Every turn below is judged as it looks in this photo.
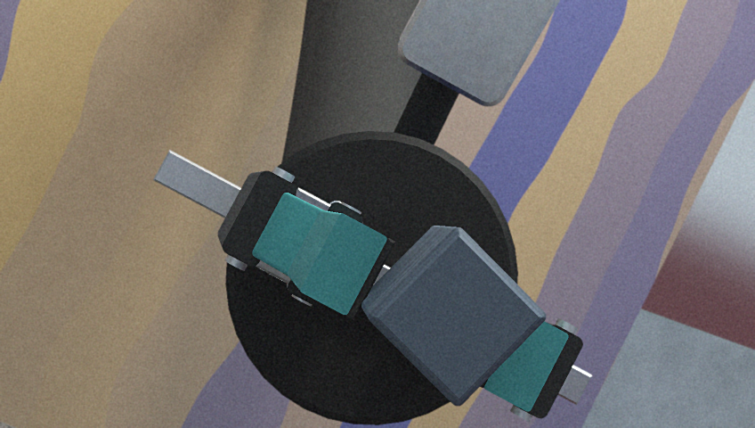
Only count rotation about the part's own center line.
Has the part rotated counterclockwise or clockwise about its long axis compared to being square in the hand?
Clockwise
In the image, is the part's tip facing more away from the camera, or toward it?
Toward
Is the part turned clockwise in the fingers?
Yes
